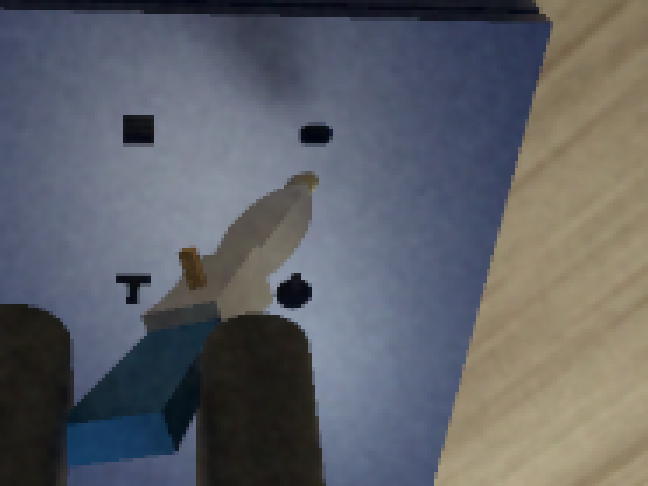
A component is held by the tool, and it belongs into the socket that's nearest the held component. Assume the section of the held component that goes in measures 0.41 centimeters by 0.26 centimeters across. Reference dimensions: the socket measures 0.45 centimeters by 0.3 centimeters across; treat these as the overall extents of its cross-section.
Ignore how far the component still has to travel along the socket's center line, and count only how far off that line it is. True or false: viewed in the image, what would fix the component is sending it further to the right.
True
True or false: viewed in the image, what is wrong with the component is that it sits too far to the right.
False
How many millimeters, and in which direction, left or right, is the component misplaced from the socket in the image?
3 mm, left
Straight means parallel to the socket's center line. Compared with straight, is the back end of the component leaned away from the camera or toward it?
Toward the camera
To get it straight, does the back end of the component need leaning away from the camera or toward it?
Away from the camera
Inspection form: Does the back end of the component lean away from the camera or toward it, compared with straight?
The back end leans 15° toward the camera.
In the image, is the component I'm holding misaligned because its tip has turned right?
Yes
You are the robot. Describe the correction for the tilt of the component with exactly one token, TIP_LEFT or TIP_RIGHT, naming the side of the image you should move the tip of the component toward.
TIP_LEFT
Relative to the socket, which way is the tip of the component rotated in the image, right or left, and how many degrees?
Right, 16 degrees
